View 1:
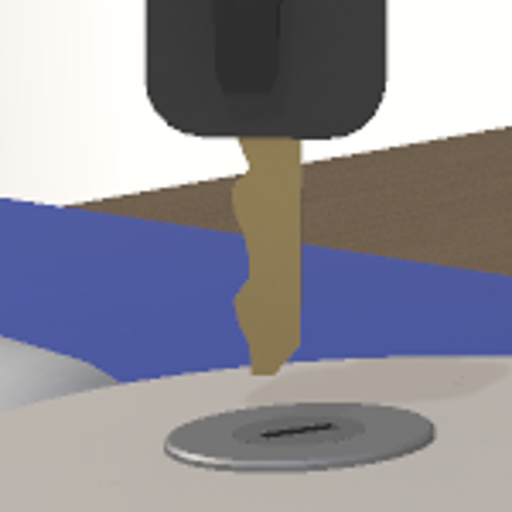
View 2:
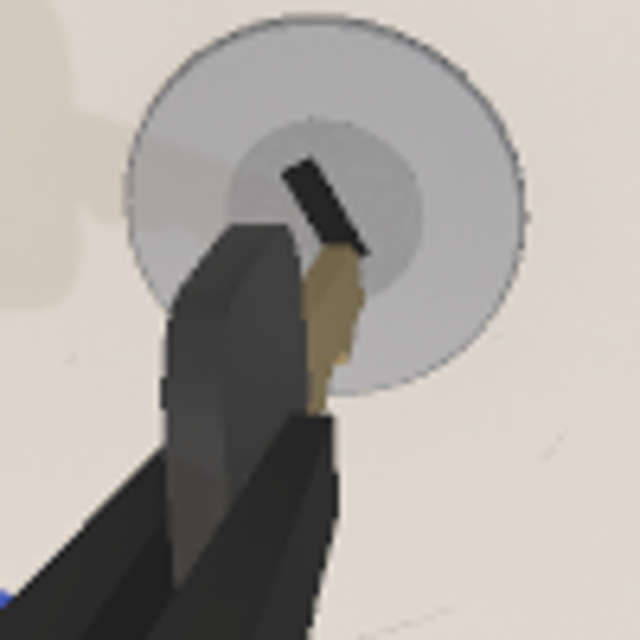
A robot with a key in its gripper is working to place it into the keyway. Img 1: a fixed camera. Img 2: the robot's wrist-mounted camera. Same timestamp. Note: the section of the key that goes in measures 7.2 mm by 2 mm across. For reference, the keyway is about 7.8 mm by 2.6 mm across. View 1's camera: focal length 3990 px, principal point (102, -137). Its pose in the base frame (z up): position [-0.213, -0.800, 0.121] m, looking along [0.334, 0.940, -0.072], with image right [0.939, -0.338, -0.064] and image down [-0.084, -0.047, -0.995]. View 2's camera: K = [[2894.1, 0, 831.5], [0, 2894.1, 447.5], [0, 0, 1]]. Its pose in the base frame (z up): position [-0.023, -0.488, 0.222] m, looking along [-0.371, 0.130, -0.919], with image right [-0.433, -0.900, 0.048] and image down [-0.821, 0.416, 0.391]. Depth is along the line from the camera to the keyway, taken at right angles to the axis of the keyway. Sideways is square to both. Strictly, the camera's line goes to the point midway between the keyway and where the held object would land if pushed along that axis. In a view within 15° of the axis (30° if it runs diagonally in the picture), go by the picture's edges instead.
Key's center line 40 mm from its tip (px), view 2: (228, 497)

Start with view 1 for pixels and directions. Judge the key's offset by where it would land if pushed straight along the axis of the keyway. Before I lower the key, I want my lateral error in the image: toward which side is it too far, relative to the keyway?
The left.

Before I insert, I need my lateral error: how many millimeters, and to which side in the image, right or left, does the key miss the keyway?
3.2 mm, left
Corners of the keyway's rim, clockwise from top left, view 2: (279, 172), (313, 155), (370, 254), (337, 271)
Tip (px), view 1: (263, 373)
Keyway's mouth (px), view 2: (325, 213)
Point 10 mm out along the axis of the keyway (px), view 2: (307, 263)
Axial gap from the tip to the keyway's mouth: 6.3 mm
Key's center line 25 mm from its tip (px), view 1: (265, 120)
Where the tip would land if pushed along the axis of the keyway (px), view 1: (267, 436)
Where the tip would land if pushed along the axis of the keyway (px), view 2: (357, 256)
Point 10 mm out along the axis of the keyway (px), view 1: (293, 331)
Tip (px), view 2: (348, 287)
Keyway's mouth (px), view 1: (299, 431)

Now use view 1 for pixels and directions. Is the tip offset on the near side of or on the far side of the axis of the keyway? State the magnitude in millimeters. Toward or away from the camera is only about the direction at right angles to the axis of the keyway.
Near side, 1.8 mm

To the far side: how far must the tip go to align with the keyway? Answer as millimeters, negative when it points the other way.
1.8

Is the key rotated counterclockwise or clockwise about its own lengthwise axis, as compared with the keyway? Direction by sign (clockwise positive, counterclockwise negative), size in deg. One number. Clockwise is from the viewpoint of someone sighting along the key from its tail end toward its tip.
26

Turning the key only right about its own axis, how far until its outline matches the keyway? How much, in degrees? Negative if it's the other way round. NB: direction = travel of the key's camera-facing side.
26

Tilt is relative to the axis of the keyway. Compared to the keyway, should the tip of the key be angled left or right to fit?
Right.

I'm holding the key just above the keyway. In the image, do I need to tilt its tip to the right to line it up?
Yes
